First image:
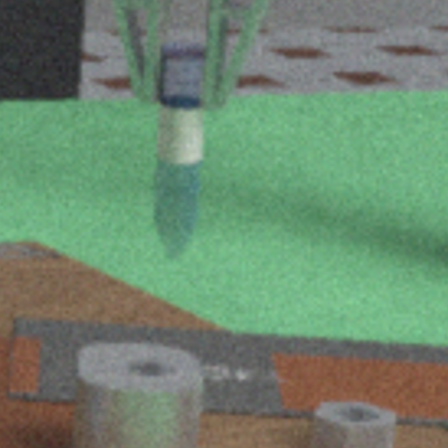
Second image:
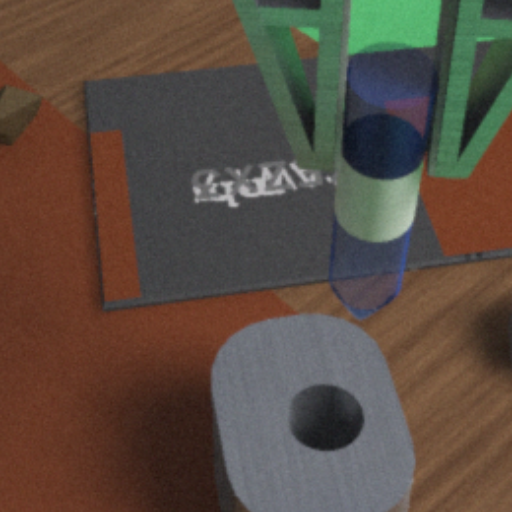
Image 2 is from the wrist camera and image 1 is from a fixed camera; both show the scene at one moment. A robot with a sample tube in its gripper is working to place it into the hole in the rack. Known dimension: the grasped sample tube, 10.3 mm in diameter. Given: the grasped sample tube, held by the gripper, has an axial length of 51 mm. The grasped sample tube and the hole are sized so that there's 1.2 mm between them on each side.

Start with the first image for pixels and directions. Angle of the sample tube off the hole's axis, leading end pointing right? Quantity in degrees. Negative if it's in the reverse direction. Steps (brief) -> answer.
Leading end at (173, 257)
50 mm back along its center line: (184, 54)
If it were straight, that would be at (189, 46)
The difference has a component of 4.5 px left
At about 4.36 px/mm, that's 4.5 / 4.36 = 1.0 mm
Its tail end leans asin(1.0 / 50) = 1° that way, so its leading end points right
=> +1
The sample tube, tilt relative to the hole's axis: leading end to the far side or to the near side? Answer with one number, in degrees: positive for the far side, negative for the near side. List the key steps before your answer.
If it were straight, the sample tube would be seen about 76° from end-on
It's seen about 67° from end-on
Its tail end leans 76 - 67 = 9° to the near side, so its leading end points to the far side
=> +9
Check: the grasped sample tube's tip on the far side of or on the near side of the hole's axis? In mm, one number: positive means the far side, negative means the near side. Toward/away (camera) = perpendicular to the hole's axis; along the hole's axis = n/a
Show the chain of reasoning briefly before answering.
The first image: leading end at (173, 257), hole at (149, 368)
The second image: leading end at (360, 311), hole at (325, 416)
Let g be the gap along the axis, d the offset away from the first image's camera, and s the offset to the right in the first image
s ≈ 3.6 mm
In the first image it looks 26.6 mm out along the axis: 0.96 g + 0.28 d = 26.6
In the second image it looks 15.1 mm out along the axis: 0.57 g + 0.8 d + 0.19 s = 15.1
Solving: g = 28.3 mm, d = -2.2 mm
=> -2.2
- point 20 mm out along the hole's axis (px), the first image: (155, 288)
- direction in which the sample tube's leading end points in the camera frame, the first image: [-0.04, 0.86, 0.51]
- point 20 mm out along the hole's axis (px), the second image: (330, 338)
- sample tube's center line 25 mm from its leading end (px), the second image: (374, 211)
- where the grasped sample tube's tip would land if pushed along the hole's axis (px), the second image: (349, 426)
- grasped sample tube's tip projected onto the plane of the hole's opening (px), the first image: (164, 372)
